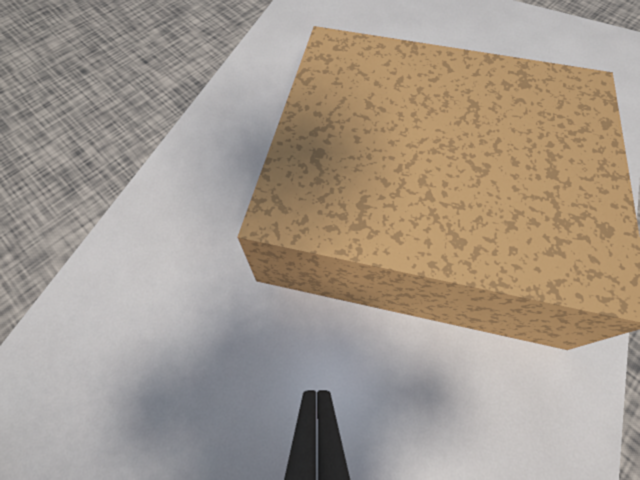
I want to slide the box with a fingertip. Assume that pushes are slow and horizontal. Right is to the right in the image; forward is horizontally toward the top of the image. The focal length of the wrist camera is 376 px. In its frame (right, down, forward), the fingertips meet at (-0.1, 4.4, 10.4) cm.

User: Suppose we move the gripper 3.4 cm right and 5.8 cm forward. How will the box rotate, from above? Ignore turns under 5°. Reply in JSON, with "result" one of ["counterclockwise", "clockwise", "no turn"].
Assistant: {"result": "no turn"}

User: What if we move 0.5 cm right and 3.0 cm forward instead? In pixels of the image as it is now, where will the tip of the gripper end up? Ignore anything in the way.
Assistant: (333, 294)

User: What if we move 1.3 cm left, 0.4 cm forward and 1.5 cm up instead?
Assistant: (265, 377)
